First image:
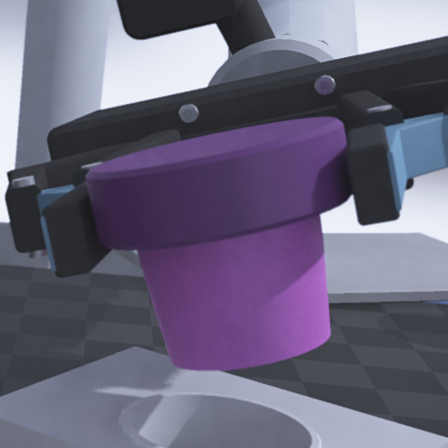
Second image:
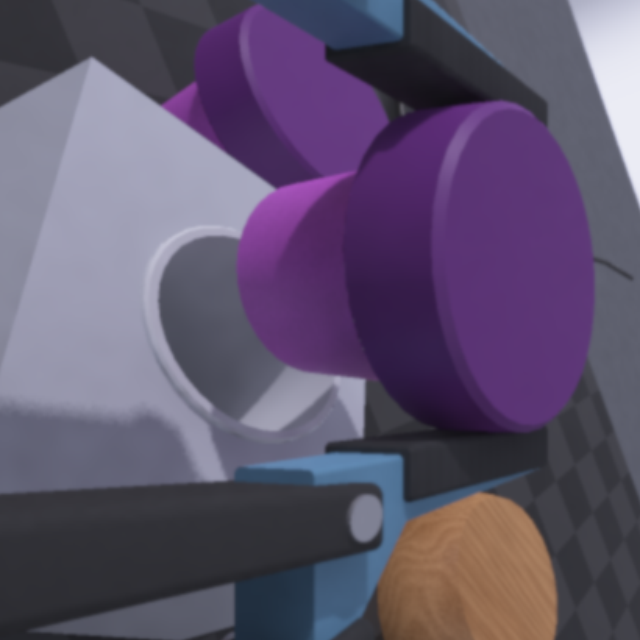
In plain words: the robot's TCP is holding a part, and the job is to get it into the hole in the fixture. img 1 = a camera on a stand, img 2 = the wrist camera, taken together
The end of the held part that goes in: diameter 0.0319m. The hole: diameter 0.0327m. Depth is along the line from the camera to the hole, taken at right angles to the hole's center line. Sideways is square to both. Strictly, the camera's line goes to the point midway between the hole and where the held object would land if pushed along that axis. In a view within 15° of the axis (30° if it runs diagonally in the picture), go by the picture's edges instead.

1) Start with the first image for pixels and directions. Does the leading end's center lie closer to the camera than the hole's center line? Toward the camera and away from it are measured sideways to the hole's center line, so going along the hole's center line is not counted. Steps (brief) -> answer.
The first image: leading end at [249, 346], hole at [219, 426]
The second image: leading end at [317, 280], hole at [258, 332]
Let g be the gap along the axis, d the offset away from the first image's camera, and s the offset to the right in the first image
s ≈ 3.4 mm
In the first image it looks 14.9 mm out along the axis: 0.93 g + 0.36 d = 14.9
In the second image it looks 10.5 mm out along the axis: 0.75 g - 0.63 d + 0.19 s = 10.5
Solving: g = 15.1 mm, d = 2.3 mm
=> No
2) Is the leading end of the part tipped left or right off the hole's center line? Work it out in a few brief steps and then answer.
Leading end at [249, 346]
30 mm back along its center line: [217, 180]
If it were straight, that would be at [270, 179]
The difference has a component of 52.7 px left
At about 5.89 px/mm, that's 52.7 / 5.89 = 8.9 mm
Its back end leans asin(8.9 / 30) = 17° that way, so its leading end points right
=> Right
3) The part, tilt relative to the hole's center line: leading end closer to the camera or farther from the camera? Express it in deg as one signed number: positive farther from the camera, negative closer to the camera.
-2
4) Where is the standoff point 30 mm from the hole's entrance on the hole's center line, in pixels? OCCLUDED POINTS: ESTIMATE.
[239, 265]
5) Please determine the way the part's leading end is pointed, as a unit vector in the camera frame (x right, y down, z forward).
[0.22, 0.96, 0.16]
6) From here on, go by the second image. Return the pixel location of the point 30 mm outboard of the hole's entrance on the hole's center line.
[414, 270]
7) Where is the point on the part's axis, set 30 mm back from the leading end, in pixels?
[493, 273]
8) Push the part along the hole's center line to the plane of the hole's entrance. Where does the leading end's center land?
[239, 312]
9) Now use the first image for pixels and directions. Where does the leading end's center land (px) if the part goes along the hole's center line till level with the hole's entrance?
[239, 424]
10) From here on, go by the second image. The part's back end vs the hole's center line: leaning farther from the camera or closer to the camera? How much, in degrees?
Closer, 8°
